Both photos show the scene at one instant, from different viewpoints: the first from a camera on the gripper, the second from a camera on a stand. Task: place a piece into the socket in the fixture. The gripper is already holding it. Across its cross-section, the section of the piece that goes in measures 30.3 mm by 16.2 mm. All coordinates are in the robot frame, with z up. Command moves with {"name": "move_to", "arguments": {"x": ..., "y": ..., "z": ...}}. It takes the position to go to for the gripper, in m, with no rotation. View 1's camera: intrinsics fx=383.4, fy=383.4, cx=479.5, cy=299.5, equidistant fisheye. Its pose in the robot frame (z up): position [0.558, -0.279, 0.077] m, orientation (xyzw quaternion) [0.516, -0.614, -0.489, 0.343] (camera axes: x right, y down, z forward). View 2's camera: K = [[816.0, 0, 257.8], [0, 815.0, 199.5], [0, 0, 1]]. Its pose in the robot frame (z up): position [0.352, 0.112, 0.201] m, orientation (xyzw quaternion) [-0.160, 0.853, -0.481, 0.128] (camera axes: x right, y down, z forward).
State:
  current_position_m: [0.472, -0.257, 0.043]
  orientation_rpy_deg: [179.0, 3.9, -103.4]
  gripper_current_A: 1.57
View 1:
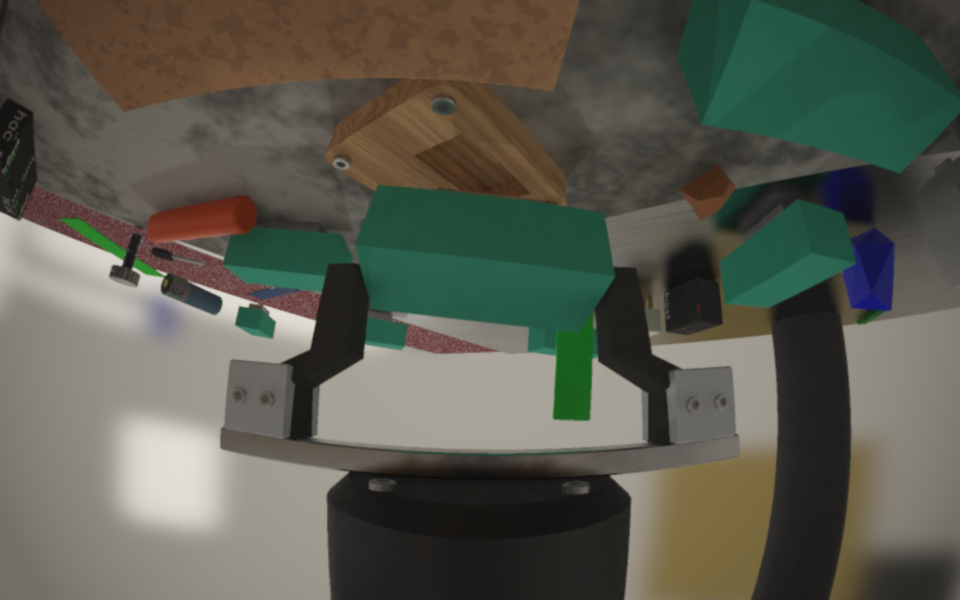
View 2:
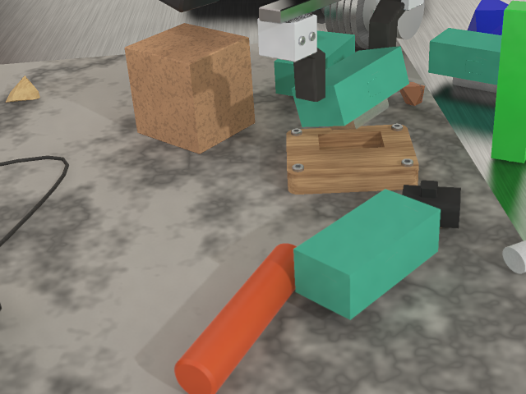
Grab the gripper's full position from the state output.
[0.472, -0.257, 0.043]

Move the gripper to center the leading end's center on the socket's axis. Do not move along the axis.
{"name": "move_to", "arguments": {"x": 0.476, "y": -0.253, "z": 0.043}}
